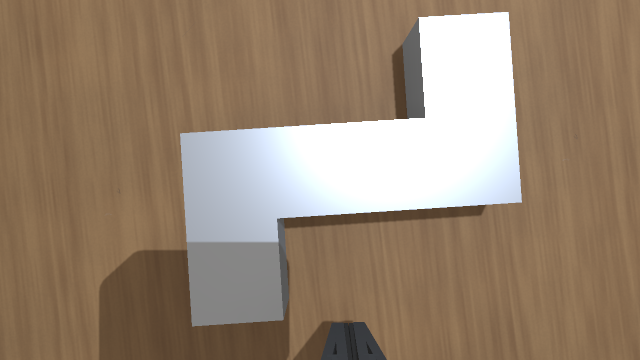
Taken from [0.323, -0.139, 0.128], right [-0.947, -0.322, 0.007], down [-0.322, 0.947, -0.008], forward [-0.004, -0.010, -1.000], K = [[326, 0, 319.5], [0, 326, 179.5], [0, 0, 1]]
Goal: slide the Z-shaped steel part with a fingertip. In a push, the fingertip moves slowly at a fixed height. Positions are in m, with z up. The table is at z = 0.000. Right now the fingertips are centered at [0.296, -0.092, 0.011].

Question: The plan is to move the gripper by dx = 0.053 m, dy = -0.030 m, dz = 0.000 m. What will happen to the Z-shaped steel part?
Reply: It slides, and turns clockwise by about 25° (seen from above).

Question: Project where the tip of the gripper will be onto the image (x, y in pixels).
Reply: [235, 202]
